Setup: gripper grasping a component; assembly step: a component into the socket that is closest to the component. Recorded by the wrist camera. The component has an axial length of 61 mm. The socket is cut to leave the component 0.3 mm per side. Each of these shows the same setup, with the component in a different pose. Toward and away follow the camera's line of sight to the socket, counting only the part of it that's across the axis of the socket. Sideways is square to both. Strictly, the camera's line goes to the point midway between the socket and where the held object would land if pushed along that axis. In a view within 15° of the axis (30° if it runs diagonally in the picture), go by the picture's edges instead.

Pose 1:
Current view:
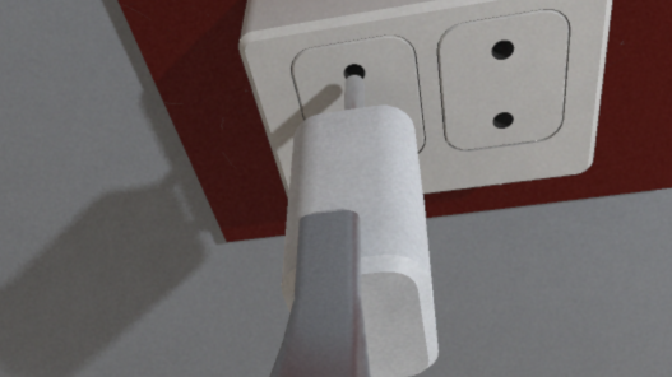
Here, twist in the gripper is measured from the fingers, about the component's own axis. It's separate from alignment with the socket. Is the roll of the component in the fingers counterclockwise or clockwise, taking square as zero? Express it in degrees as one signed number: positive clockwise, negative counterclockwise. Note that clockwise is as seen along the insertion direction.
0

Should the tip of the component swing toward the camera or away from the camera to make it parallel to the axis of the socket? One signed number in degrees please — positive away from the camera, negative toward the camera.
0
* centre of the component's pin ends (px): [361, 117]

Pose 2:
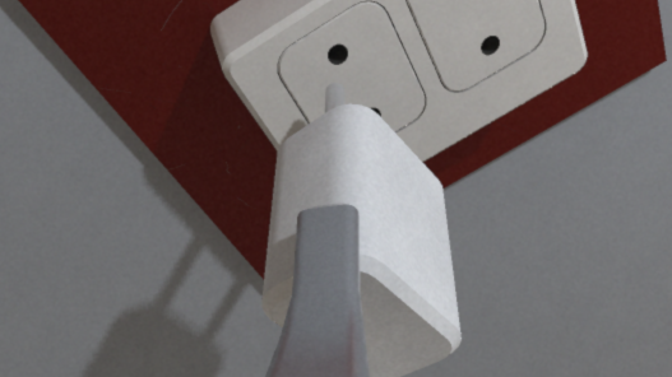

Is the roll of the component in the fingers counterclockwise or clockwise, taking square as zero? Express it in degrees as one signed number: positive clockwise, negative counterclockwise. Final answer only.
-28
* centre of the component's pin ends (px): [361, 117]

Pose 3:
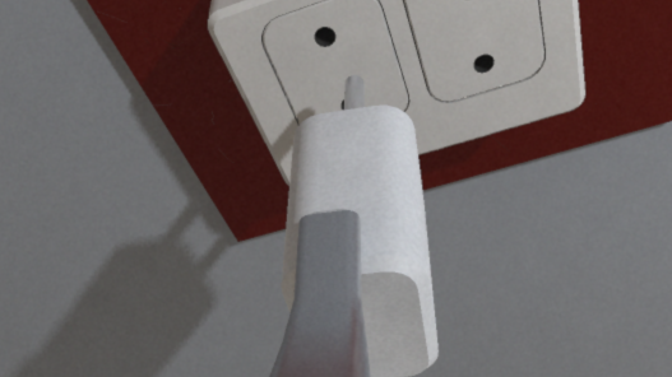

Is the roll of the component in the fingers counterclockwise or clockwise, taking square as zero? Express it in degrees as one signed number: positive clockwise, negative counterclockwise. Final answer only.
0

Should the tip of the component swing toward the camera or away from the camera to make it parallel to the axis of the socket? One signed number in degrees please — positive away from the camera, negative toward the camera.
2
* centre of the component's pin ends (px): [361, 117]

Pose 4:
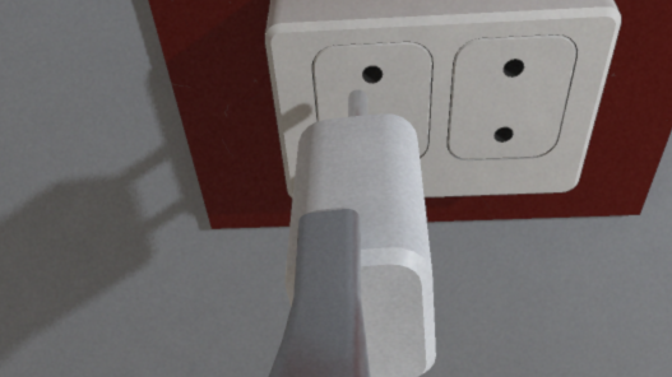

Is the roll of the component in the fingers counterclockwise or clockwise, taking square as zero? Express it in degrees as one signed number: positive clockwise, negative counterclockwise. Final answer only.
3

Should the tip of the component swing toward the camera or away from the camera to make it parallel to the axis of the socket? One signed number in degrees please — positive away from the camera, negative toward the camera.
-4
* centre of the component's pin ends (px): [362, 132]

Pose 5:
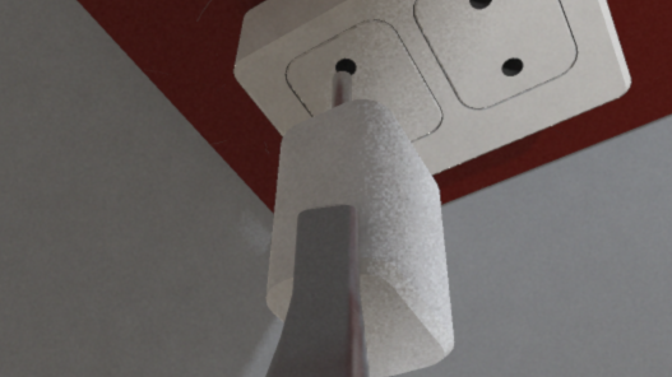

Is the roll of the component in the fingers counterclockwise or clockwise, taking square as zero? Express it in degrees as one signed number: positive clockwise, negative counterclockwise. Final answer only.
-19

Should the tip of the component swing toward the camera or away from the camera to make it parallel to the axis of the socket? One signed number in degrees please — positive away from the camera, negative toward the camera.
3
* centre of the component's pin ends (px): [362, 108]

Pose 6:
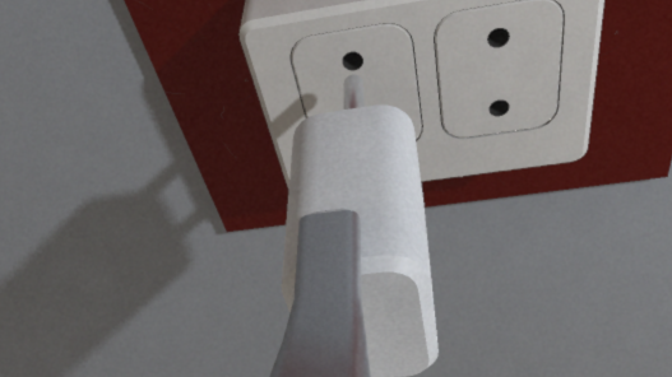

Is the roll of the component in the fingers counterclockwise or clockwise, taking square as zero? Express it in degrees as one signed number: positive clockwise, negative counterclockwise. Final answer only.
0

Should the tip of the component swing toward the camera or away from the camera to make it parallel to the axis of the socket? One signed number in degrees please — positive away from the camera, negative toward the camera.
0
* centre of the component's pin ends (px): [360, 116]

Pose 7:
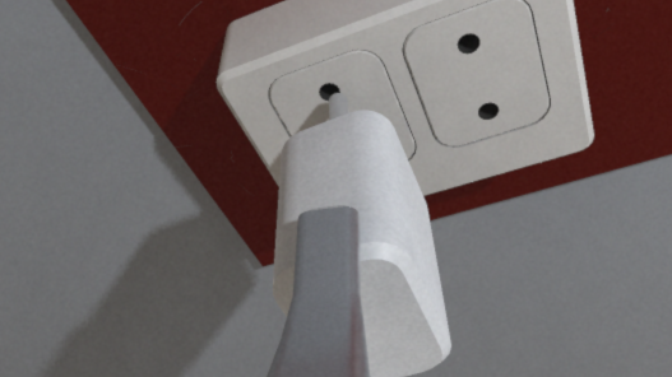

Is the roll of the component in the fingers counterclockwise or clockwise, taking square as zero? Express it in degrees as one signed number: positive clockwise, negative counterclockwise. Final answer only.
-12

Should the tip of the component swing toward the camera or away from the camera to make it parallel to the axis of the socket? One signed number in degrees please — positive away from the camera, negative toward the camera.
-5
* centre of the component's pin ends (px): [353, 133]

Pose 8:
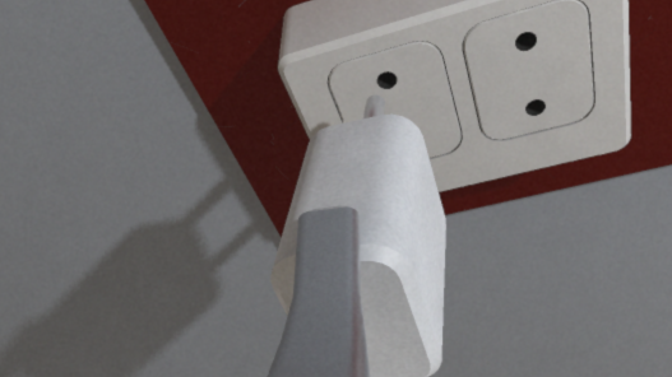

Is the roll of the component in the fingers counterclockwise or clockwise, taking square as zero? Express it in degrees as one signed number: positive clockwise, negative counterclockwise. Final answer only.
-8

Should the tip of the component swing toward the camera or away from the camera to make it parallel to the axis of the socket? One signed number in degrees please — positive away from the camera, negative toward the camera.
-6
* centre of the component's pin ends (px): [386, 137]
